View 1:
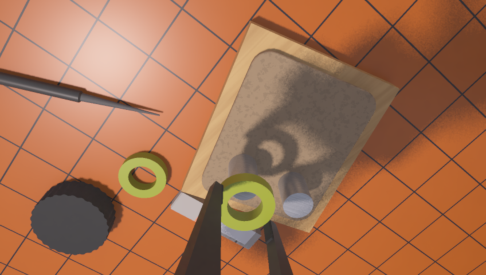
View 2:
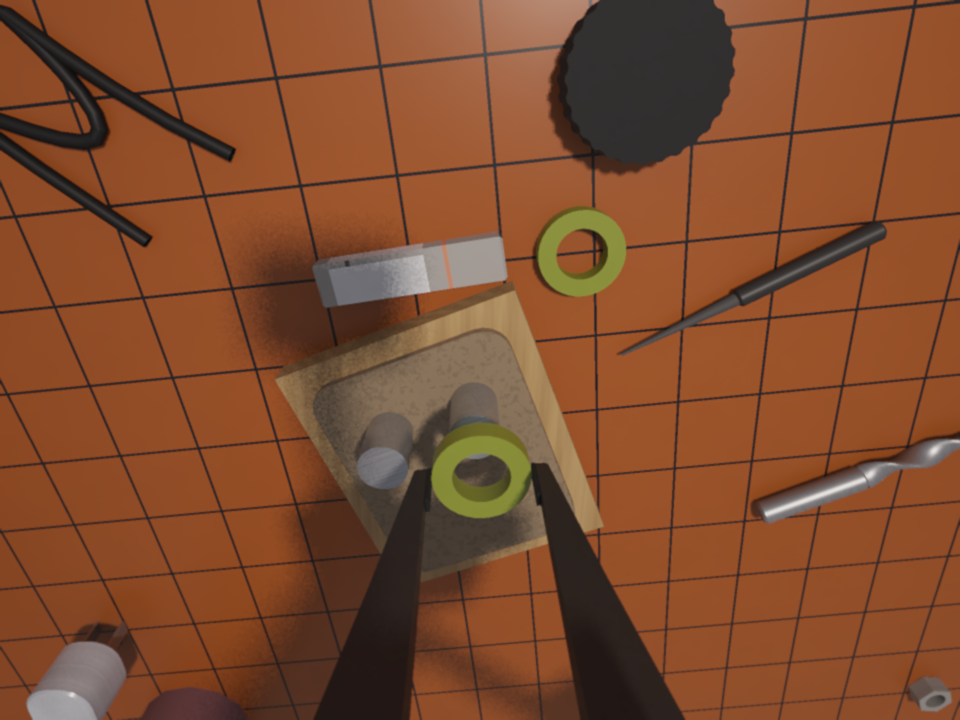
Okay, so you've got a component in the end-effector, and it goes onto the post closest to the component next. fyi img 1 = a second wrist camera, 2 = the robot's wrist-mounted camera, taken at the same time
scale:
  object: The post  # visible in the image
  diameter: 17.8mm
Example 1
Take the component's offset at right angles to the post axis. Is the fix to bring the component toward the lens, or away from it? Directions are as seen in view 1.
Away from the lens, 2.2 mm.

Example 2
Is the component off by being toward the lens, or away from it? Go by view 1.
Toward the lens, 2.2 mm.
